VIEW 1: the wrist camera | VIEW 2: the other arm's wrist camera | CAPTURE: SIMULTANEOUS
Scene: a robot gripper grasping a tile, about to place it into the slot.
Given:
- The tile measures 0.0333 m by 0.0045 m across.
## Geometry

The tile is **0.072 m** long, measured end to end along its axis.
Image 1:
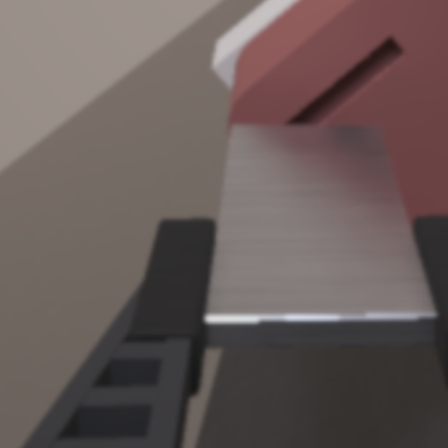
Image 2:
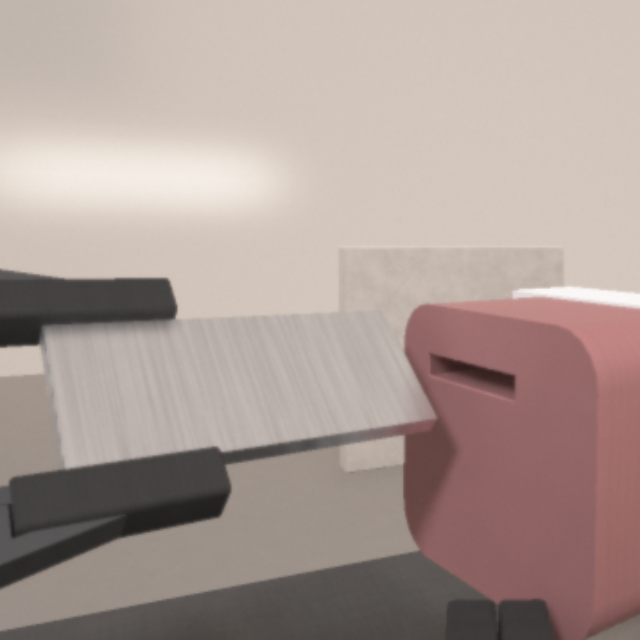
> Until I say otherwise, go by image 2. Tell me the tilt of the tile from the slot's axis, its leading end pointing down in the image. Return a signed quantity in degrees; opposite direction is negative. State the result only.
1
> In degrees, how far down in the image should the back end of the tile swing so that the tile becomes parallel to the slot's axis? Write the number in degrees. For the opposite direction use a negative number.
1
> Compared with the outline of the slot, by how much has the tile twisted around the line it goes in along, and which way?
Clockwise, 41°.
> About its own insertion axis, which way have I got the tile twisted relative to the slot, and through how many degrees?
Clockwise, through 41 degrees.
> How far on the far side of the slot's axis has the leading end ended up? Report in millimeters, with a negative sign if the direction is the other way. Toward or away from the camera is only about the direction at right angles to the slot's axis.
10.2
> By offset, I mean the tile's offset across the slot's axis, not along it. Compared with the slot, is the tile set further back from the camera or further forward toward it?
Further back
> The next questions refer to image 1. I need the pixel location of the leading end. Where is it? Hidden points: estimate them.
[305, 134]
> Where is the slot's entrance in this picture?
[342, 91]
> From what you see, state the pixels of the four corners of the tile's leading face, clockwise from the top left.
[231, 125], [379, 124], [379, 143], [231, 145]
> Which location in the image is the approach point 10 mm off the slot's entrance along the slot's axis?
[346, 107]
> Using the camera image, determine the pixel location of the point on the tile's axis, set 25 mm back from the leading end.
[309, 184]
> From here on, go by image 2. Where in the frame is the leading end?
[405, 367]
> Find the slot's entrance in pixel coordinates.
[468, 375]
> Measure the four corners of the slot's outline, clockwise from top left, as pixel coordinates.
[428, 353], [514, 376], [514, 401], [428, 375]
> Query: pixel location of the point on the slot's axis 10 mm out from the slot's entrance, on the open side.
[432, 380]
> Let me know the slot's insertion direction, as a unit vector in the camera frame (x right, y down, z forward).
[0.79, -0.04, 0.61]
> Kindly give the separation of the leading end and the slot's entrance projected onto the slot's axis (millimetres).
10.4
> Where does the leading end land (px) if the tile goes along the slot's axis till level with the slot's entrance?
[442, 362]
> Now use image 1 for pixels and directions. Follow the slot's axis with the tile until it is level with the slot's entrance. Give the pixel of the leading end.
[304, 116]
